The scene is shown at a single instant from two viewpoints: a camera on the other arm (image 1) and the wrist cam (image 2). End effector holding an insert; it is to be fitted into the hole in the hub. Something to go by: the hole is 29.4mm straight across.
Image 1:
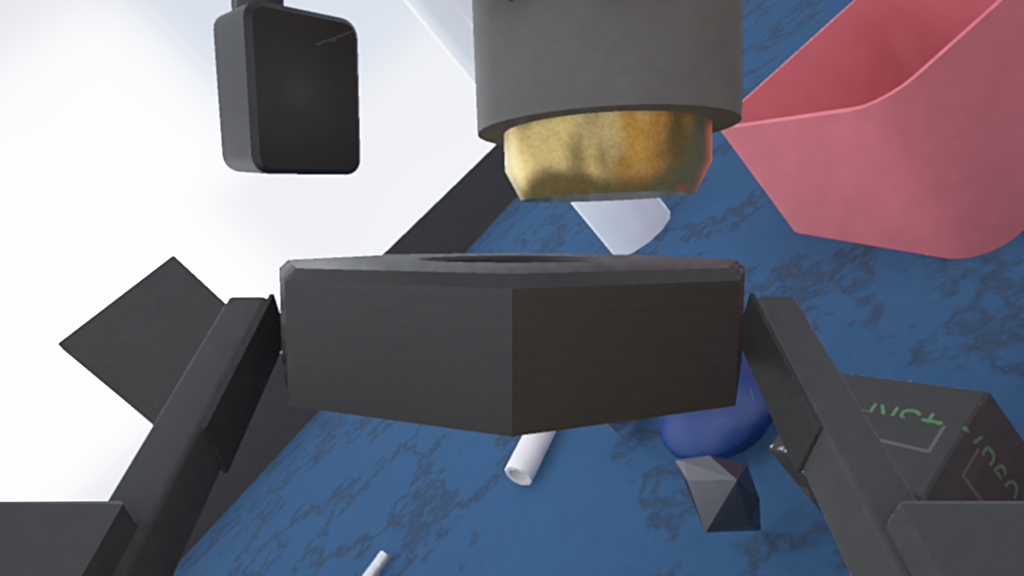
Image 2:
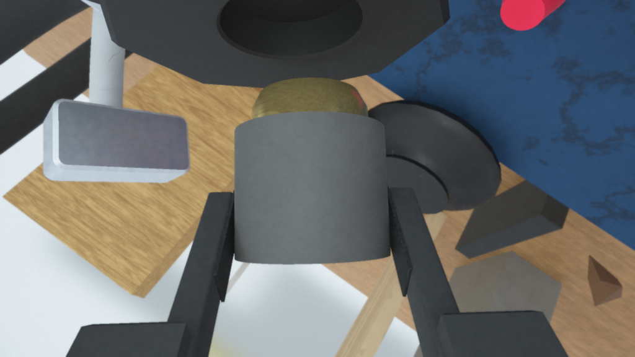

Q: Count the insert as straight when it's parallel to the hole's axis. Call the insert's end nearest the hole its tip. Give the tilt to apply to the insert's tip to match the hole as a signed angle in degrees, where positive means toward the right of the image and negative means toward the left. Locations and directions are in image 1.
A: -2.0°

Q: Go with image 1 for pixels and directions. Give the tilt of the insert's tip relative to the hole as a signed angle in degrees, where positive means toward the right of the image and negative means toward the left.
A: +2.0°

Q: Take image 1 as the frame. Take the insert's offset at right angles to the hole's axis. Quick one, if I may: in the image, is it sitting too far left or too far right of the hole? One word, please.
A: right

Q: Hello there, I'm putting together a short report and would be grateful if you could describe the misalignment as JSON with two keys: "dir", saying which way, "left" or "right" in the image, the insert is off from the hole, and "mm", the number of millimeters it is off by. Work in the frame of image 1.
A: {"dir": "right", "mm": 14.3}

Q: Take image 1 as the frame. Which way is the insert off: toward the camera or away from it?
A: Toward the camera, 9.3 mm.

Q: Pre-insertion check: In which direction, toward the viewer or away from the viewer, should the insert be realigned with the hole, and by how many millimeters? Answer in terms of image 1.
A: Away from the viewer, 9.3 mm
